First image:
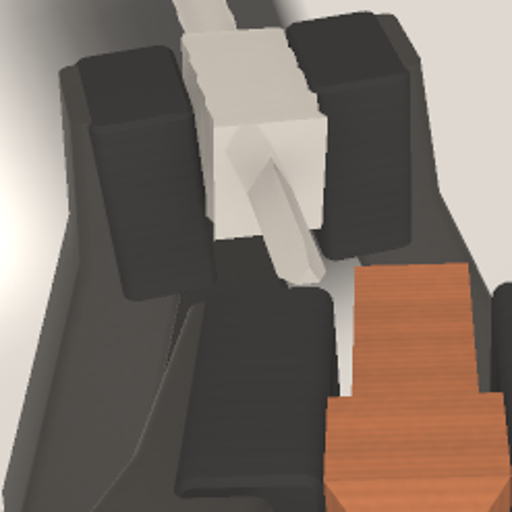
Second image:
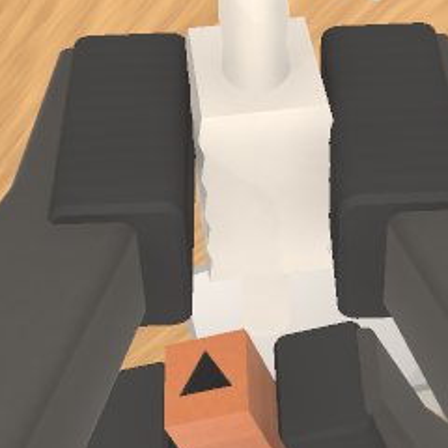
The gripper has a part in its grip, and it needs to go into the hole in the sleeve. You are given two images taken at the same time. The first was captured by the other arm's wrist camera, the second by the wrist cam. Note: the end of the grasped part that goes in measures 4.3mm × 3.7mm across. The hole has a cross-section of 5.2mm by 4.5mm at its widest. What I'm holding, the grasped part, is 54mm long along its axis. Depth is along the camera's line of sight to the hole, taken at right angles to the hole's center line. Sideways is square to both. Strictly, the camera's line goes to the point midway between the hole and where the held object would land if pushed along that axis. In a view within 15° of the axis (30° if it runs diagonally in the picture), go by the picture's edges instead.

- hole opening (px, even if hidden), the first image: [412, 314]
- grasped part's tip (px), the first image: [308, 278]
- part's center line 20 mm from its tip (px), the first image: [256, 146]
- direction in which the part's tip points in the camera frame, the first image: [0.30, 0.68, -0.67]
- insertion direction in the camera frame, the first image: [0.02, 0.65, -0.76]
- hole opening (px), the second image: [205, 377]
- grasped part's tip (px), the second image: [265, 331]
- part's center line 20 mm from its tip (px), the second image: [259, 175]
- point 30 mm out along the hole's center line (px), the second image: [86, 189]
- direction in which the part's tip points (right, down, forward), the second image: [0.04, 0.78, 0.63]
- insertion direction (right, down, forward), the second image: [0.32, 0.68, 0.66]
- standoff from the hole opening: 7.7 mm
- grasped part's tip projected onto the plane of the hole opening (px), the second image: [289, 374]
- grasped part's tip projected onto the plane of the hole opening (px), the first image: [304, 334]
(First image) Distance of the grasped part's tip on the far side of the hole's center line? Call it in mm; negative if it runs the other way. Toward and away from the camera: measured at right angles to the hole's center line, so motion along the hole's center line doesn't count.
2.3
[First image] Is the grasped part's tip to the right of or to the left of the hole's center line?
left
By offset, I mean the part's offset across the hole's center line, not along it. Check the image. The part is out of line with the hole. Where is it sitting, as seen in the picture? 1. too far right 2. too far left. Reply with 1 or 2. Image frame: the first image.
2
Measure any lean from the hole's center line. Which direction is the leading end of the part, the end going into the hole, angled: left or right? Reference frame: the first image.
right
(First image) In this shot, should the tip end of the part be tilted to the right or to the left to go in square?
It should be tilted to the left.
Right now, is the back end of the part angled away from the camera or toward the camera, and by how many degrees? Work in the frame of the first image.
Toward the camera, 4 degrees
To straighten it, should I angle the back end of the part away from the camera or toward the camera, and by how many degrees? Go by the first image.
Away from the camera, 4 degrees
